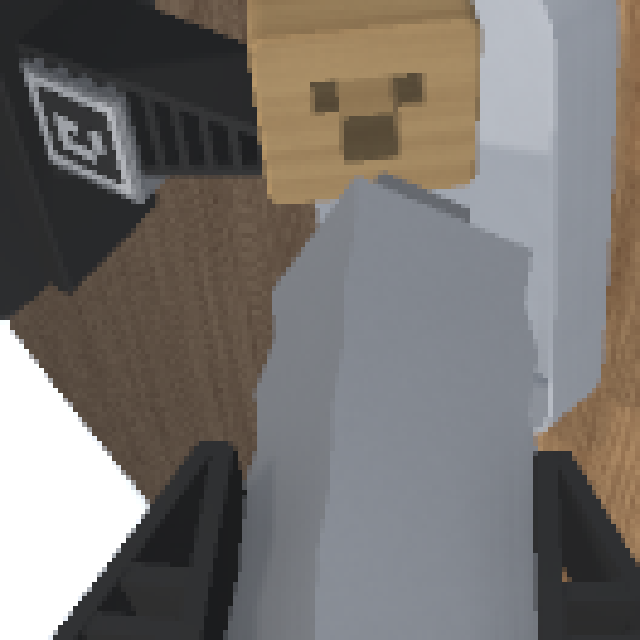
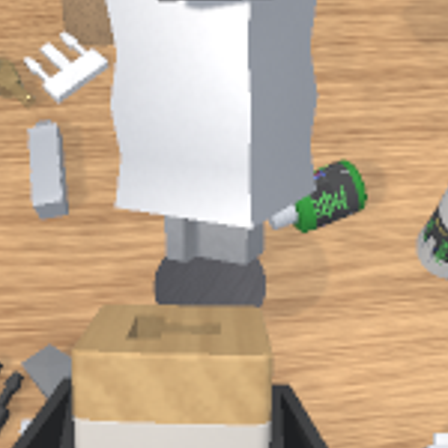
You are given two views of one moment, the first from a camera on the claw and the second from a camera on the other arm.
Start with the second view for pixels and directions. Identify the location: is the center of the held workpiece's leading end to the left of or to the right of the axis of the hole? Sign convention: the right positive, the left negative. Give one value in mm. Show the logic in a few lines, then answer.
Tip at (220, 253), hole at (176, 326)
Gap along the axis ≈ 8.2 mm
Pushed straight in, it lands at (219, 322)
Its miss has a component of 43.0 px to the right
Scale that way ≈ 8.67 px/mm
Offset = 43.0 / 8.67 = 5.0 mm
=> +5.0
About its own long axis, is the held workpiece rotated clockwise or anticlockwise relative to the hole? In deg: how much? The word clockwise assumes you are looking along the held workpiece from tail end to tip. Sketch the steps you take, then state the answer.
Across its tip, its midline runs from (188, 248) to (253, 259)
Matched to the hole, that would run from (183, 254) to (257, 253)
So it's rolled about 30° clockwise
=> Clockwise, 30°
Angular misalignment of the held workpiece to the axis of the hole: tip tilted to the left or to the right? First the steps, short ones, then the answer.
Tip at (220, 253)
20 mm back along its center line: (217, 78)
If it were straight, that would be at (221, 78)
The difference has a component of 4.8 px to the left
At about 9.03 px/mm, that's 4.8 / 9.03 = 0.5 mm
Its tail end leans asin(0.5 / 20) = 1° that way, so its tip points to the right
=> Right
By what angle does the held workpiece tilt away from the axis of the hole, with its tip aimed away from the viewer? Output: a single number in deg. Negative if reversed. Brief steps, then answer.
If it were straight, the held workpiece would be seen about 80° from end-on
It's seen about 71° from end-on
Its tail end leans 80 - 71 = 9° toward the viewer, so its tip points away from the viewer
=> +9
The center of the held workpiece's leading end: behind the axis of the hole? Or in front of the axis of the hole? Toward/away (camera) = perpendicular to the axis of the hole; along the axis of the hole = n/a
Behind
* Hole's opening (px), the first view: (369, 120)
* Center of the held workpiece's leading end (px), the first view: (402, 218)
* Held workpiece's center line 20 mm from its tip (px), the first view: (391, 398)
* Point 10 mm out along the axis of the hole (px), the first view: (381, 196)
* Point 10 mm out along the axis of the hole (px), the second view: (176, 240)
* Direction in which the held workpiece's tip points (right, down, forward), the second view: [0.03, 0.97, 0.23]
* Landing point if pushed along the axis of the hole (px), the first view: (391, 156)
